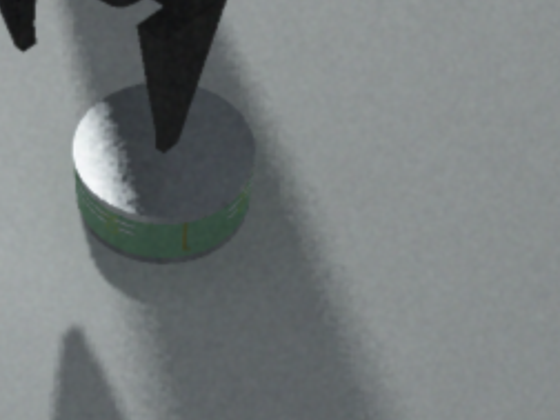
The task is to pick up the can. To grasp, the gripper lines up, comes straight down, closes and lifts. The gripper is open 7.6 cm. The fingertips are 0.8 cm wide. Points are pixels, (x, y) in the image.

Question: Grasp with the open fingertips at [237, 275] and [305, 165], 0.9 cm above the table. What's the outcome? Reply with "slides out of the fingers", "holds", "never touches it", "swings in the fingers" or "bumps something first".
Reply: never touches it
